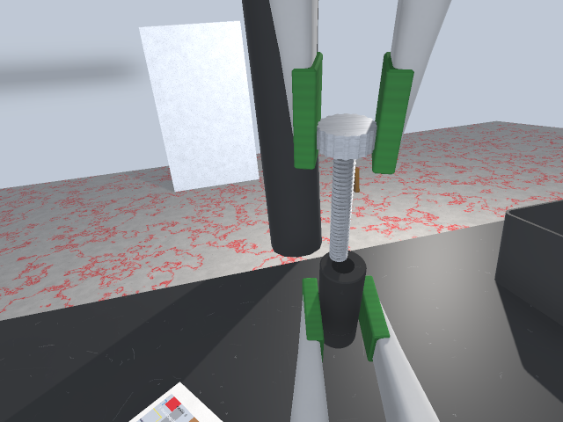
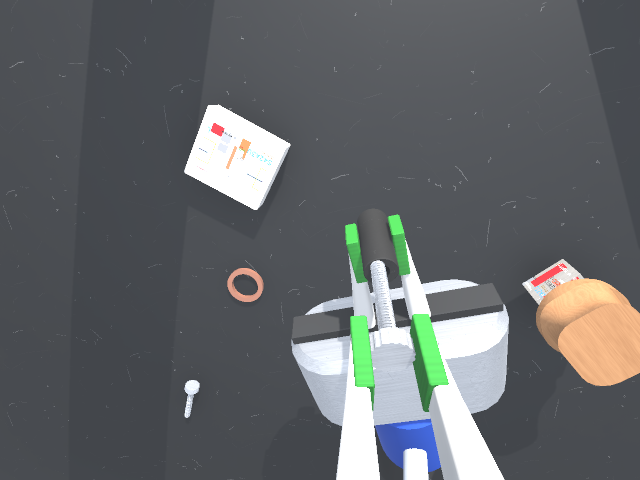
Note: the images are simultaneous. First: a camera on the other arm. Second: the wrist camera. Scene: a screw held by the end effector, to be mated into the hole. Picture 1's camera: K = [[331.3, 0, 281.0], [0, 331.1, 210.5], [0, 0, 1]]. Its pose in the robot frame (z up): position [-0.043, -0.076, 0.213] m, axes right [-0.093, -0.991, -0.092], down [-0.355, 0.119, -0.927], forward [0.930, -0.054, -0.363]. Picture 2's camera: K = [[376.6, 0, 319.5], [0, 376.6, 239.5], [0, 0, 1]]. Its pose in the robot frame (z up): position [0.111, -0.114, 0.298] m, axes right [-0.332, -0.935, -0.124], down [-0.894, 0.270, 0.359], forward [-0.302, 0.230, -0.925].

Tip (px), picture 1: [338, 255]
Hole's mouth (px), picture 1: [343, 264]
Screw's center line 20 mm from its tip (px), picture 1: [341, 205]
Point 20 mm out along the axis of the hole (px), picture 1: [348, 215]
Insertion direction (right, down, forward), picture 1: [0.05, 0.78, 0.62]
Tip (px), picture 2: [377, 265]
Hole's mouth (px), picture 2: [381, 271]
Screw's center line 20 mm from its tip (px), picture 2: [383, 301]
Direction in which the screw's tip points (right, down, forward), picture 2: [0.03, -0.58, 0.81]
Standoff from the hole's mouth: 0.2 mm
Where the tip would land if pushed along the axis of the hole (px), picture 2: [377, 265]
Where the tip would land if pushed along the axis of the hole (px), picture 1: [338, 256]
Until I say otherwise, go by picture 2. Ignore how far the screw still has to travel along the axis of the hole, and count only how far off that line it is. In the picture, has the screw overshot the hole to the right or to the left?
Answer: It has overshot to the left.
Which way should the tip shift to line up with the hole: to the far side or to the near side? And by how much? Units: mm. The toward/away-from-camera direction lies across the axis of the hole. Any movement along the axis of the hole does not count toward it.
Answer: 3.7 mm to the far side
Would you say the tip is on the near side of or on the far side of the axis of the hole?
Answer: Near side
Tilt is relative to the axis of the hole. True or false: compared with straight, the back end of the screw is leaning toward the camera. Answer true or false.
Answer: true
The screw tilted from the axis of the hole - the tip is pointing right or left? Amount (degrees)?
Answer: 0.7° right
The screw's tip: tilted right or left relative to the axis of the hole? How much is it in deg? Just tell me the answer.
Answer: 0.7° right
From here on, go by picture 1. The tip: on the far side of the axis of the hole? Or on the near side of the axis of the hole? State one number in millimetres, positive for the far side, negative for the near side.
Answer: +3.4
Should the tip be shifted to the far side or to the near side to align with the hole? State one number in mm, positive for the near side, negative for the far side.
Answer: +3.4
